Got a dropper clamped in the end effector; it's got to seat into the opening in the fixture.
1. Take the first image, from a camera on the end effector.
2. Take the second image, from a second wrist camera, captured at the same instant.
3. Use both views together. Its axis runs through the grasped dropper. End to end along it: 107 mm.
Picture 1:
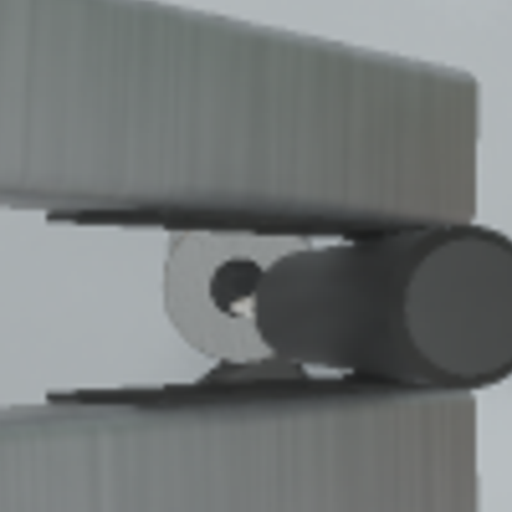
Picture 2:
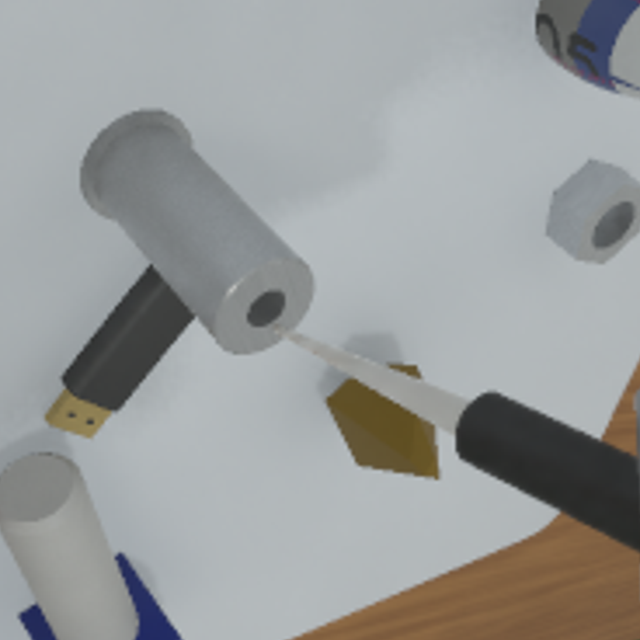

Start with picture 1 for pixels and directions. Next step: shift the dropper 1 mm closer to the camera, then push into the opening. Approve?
No. Tilt the dropper's rear end 8° left and 17° farther from the camera, pivoting on its tip. Then make that move, and guide it straight in.
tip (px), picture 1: x=236, y=307
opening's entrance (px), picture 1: x=239, y=287
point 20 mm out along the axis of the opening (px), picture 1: x=241, y=338
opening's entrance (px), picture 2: x=266, y=308
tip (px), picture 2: x=275, y=328
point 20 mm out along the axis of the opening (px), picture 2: x=332, y=380
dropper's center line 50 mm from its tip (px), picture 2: x=490, y=432
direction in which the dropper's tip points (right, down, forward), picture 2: [-0.73, -0.39, 0.55]
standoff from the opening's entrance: 4 mm
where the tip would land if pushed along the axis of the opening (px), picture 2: x=264, y=315
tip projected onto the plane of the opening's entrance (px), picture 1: x=236, y=298
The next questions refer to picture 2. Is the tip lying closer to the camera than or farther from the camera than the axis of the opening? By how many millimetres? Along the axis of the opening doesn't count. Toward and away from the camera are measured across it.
farther, 1 mm
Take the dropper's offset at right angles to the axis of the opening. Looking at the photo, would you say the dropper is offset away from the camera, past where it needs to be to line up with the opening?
Yes
